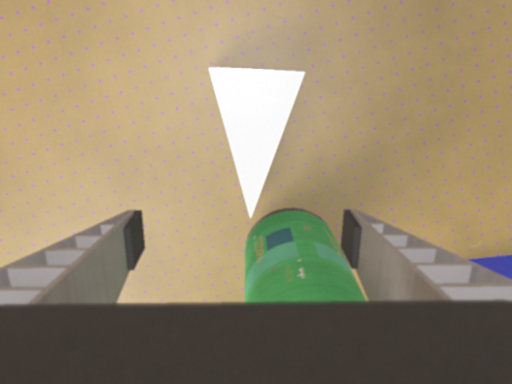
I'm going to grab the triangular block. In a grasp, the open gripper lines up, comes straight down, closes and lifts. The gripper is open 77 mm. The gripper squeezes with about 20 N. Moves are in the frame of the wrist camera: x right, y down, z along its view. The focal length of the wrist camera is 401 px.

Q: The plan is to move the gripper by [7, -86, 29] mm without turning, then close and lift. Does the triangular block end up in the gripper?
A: No.

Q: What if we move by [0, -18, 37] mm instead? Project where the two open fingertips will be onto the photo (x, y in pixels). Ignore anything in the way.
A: [165, 185] and [325, 184]

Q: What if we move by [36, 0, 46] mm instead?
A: [240, 220] and [392, 220]

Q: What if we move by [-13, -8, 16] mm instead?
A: [124, 205] and [303, 205]

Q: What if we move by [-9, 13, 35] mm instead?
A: [146, 249] and [307, 248]
